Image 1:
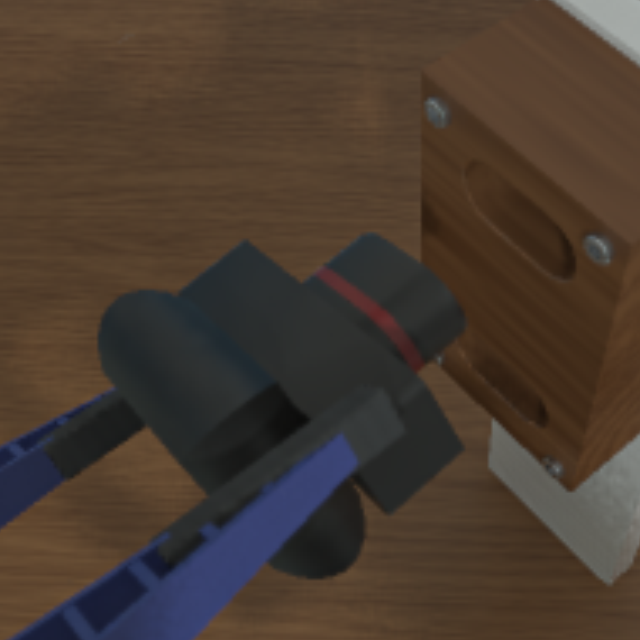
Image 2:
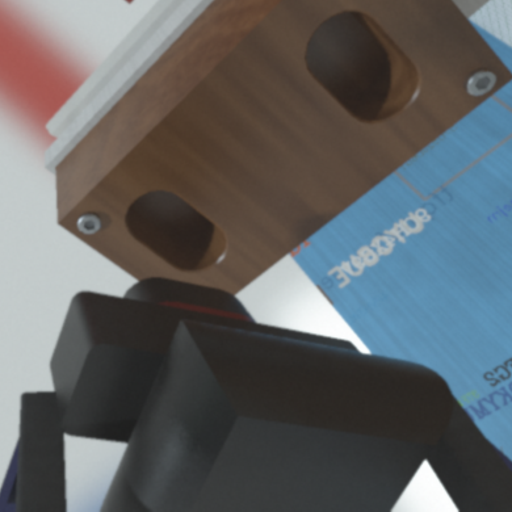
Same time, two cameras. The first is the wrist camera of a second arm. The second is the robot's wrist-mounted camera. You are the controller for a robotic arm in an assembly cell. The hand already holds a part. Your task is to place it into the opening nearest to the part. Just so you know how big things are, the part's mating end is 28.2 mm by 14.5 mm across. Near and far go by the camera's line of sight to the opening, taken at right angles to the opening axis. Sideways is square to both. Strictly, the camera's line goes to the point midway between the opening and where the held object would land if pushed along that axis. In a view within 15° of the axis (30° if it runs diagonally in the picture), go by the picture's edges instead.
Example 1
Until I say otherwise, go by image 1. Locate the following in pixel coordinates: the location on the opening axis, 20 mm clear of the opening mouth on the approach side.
(432, 281)
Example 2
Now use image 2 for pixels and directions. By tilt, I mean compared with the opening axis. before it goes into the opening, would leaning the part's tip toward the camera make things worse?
no
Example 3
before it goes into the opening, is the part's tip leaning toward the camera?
no
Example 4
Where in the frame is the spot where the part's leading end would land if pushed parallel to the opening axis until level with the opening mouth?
(160, 245)
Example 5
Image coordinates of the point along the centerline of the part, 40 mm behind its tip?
(267, 461)
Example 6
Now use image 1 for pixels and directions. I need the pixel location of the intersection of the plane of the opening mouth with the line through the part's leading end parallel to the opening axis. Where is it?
(522, 204)
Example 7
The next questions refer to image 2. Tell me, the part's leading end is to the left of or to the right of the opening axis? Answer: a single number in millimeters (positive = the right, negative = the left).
-4.8
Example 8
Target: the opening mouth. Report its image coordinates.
(177, 233)
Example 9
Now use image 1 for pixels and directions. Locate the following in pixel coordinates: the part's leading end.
(416, 278)
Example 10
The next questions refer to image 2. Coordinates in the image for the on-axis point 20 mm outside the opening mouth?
(195, 284)
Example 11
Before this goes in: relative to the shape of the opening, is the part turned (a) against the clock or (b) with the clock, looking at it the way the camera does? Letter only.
a
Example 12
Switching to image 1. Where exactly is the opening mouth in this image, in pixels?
(517, 220)
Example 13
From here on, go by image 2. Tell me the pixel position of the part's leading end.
(179, 310)
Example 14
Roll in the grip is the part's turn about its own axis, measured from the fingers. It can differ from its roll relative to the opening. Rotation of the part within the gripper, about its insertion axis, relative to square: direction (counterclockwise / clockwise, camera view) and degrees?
clockwise, 17°
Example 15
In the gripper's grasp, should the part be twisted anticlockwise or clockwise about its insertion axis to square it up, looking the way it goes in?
Anticlockwise
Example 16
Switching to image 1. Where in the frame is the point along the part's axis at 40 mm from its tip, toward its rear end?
(227, 436)
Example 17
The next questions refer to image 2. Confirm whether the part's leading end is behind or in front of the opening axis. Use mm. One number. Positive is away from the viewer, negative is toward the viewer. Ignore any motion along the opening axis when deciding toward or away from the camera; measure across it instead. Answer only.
2.0
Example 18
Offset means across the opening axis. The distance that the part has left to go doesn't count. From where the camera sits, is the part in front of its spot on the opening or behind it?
behind
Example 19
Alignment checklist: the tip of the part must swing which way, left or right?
right
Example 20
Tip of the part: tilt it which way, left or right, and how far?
9° to the right
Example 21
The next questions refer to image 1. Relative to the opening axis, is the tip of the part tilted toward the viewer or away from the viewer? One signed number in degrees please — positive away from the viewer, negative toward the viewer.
-9
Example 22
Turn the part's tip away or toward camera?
away
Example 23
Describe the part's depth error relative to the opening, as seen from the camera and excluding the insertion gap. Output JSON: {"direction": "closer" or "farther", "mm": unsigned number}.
{"direction": "closer", "mm": 4.9}
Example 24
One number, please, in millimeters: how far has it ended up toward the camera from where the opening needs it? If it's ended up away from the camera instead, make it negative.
+4.9 mm
